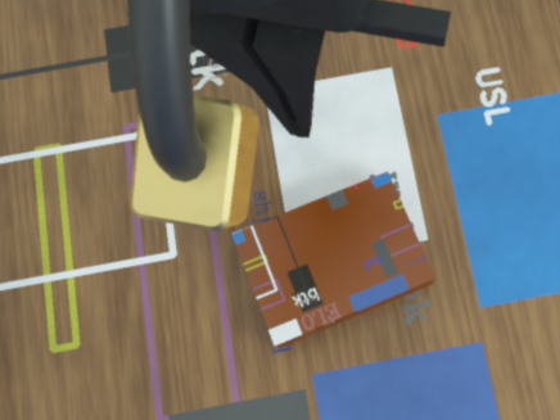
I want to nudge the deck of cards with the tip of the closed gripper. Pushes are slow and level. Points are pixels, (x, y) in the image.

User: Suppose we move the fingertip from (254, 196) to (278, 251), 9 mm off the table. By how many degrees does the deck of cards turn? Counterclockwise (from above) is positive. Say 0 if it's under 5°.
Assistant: 17
